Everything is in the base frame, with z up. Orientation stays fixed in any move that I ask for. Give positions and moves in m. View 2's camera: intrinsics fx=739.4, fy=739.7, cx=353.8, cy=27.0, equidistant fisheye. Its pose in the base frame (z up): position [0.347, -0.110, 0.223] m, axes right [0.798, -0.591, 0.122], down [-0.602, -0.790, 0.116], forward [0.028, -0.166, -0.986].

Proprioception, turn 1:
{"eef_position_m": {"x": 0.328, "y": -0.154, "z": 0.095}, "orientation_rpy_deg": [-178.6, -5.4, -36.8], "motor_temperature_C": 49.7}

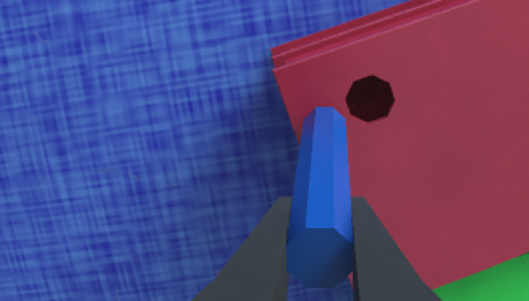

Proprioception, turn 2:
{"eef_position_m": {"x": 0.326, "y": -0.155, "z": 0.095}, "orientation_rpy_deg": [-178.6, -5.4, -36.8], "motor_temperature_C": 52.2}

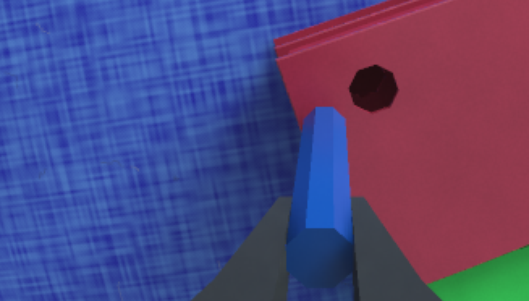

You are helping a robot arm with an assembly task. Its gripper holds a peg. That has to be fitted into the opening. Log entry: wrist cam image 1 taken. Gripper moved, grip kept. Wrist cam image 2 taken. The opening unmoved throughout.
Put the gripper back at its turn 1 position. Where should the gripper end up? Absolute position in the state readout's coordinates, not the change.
{"x": 0.328, "y": -0.154, "z": 0.095}
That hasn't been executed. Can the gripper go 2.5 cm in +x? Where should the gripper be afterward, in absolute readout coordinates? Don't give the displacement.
{"x": 0.351, "y": -0.155, "z": 0.095}
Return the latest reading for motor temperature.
52.2 C
